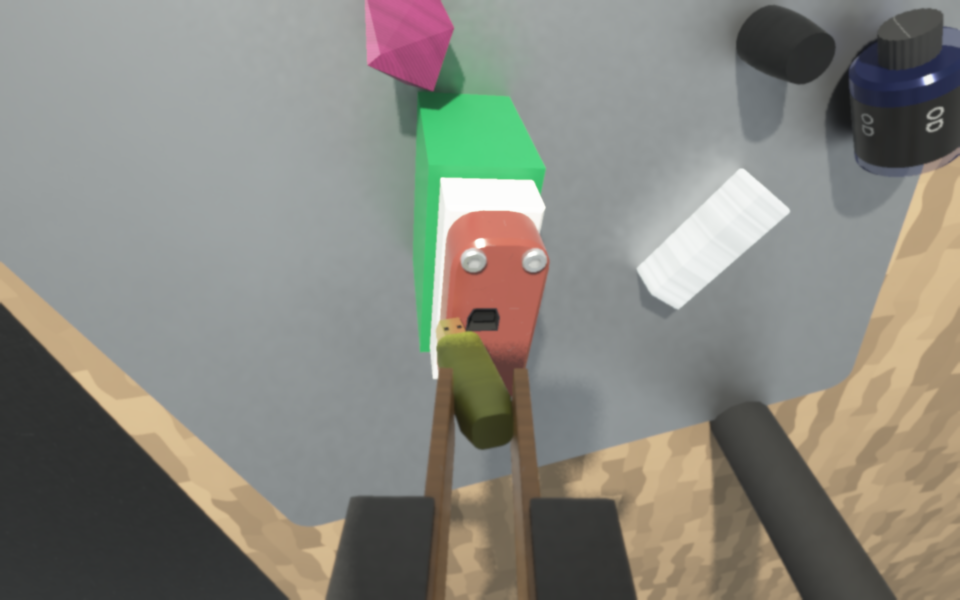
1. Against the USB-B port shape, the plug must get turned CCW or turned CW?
CW

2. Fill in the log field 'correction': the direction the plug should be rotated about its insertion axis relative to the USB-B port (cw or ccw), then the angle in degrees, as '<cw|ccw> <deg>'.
cw 5

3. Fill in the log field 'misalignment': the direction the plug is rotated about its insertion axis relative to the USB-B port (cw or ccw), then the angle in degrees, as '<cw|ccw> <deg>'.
ccw 5

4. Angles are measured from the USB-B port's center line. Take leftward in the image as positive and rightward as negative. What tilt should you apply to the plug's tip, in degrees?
-8°

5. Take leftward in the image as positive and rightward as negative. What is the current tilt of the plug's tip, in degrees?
8°

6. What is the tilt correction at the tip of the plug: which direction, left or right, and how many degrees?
Right, 8°

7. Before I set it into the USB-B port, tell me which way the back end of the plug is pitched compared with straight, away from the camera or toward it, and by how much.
Toward the camera by 14°

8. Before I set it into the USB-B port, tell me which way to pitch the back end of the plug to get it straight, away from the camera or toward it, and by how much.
Away from the camera by 14°

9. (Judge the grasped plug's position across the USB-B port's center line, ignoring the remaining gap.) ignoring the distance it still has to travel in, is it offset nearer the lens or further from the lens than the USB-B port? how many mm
nearer the lens, 2 mm

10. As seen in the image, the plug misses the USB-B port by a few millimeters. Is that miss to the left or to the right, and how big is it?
To the left, 10 mm

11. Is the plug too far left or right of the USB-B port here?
left
